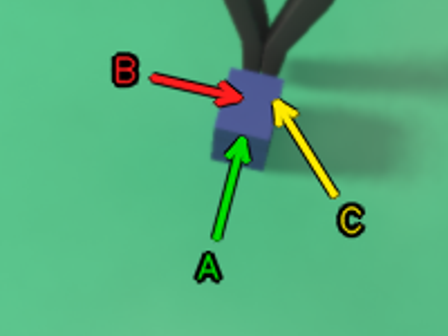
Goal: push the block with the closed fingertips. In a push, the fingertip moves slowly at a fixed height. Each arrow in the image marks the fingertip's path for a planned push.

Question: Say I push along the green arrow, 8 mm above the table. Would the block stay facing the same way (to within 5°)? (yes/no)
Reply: yes
